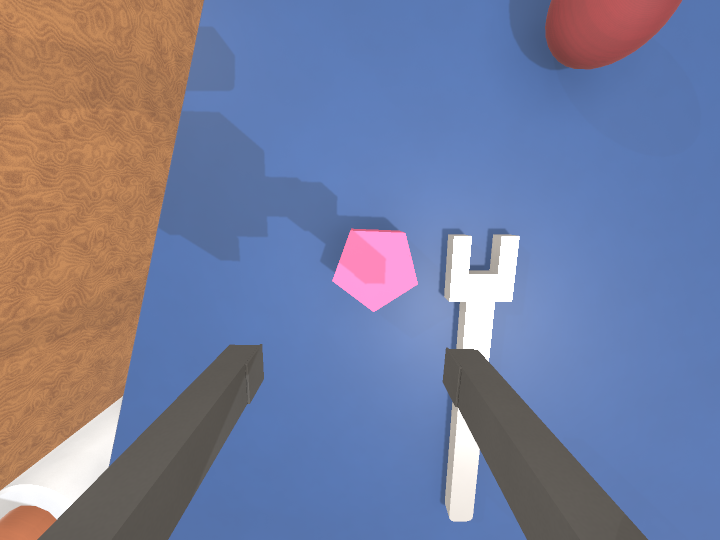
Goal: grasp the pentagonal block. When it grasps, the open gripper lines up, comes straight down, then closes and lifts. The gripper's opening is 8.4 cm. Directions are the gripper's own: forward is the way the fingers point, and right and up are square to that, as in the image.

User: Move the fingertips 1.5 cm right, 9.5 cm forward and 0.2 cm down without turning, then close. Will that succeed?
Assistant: No.
